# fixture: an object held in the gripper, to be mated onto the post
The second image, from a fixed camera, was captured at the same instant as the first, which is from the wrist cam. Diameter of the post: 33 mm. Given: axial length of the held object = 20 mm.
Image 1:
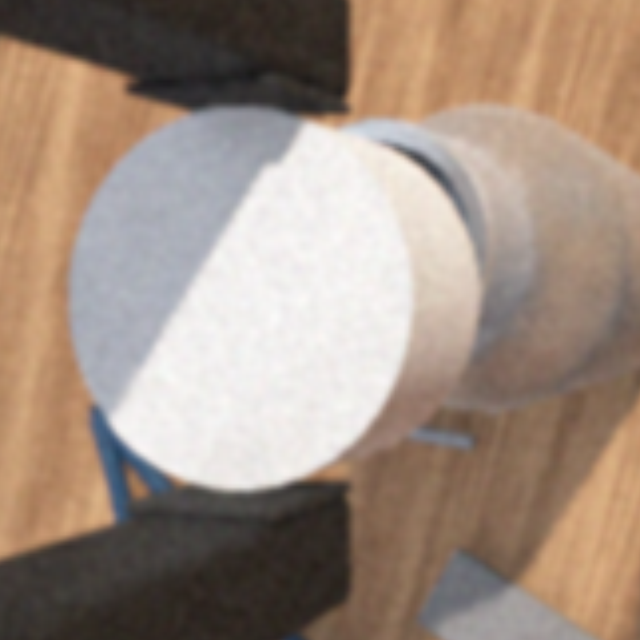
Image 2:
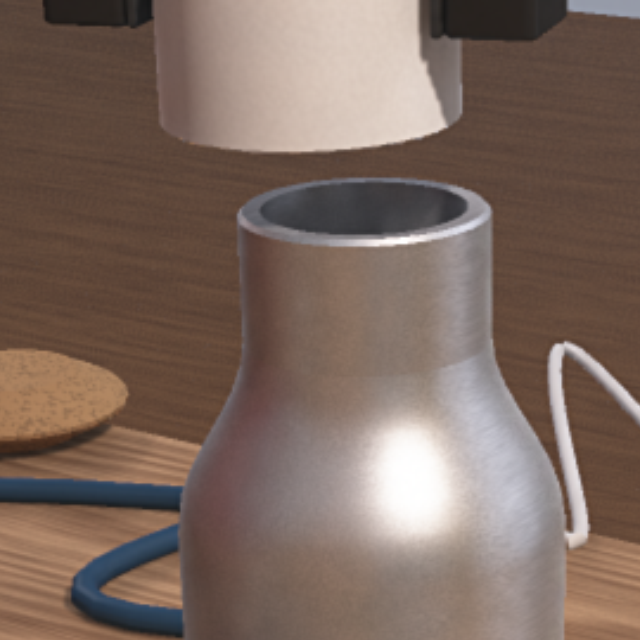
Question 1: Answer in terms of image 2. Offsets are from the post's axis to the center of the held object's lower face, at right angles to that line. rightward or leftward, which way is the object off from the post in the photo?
leftward
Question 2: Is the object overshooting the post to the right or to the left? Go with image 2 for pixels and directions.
left
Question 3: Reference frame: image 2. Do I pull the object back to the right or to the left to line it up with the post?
right
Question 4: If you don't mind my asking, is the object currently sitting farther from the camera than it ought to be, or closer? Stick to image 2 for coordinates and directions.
farther
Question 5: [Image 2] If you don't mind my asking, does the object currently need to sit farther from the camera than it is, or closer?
closer
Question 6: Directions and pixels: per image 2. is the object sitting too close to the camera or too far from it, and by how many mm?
too far from the camera, 2.9 mm
